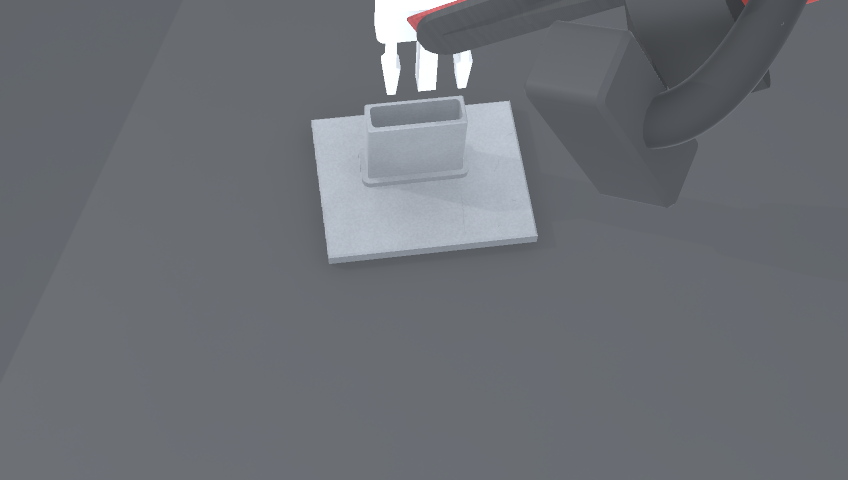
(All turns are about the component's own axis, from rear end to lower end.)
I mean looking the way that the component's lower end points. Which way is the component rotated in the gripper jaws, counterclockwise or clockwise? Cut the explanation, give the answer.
counterclockwise
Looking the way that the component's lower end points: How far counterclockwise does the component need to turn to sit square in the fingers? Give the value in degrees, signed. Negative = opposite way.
-6
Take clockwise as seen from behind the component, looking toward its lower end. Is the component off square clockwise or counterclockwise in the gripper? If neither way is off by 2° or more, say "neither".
counterclockwise
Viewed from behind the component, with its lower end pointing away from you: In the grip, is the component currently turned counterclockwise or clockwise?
counterclockwise
